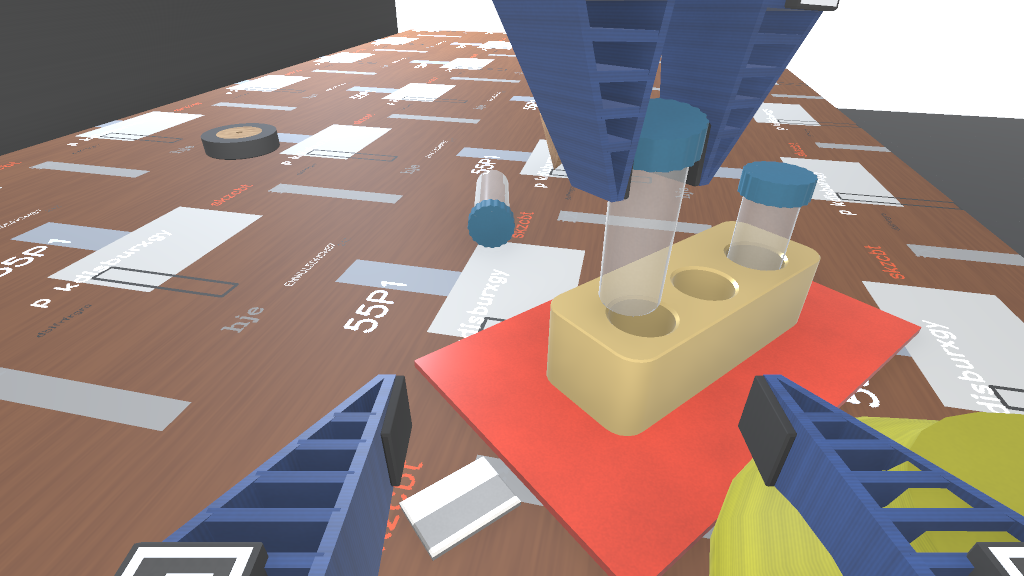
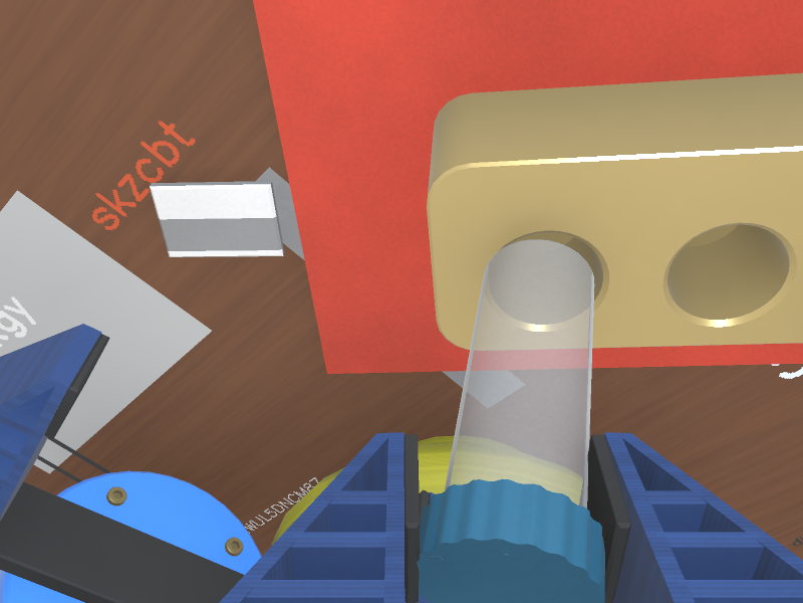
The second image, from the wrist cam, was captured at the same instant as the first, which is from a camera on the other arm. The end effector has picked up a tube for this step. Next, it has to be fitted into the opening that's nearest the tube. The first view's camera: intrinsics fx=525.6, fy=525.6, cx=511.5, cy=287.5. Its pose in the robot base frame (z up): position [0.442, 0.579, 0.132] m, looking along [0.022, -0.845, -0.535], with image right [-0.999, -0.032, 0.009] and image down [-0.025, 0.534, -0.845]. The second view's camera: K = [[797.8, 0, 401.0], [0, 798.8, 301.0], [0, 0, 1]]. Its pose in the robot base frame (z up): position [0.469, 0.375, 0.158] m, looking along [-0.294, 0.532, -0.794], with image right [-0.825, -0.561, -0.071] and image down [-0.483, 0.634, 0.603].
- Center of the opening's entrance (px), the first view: [642, 315]
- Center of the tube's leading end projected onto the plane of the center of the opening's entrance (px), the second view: [536, 262]
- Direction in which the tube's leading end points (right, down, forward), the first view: [0.03, 0.75, 0.66]
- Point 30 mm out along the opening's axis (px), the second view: [559, 393]
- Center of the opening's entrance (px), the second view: [545, 283]
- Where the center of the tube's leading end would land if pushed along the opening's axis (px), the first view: [627, 310]
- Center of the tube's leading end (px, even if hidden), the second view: [538, 278]
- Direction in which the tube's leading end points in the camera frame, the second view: [0.19, -0.68, 0.71]
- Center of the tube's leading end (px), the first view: [629, 296]
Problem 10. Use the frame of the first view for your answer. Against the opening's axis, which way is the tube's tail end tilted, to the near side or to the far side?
Near side
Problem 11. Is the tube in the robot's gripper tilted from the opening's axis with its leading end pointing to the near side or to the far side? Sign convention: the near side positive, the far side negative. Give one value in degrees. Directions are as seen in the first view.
-9.7
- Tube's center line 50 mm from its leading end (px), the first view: [651, 155]
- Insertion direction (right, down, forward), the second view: [0.07, -0.60, 0.79]
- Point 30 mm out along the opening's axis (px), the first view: [656, 231]
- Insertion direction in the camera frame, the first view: [-0.01, 0.84, 0.53]
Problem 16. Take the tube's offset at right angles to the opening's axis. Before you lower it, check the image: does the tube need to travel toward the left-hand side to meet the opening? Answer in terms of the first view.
No
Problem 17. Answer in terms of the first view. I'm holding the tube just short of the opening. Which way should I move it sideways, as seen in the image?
Right.
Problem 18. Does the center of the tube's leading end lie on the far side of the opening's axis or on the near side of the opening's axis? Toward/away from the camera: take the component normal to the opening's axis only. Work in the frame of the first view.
Far side
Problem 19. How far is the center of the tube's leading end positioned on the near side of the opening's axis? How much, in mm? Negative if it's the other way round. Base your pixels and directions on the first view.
-1.5
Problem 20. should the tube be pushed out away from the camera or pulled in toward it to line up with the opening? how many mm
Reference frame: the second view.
pushed out away from the camera, 5.0 mm
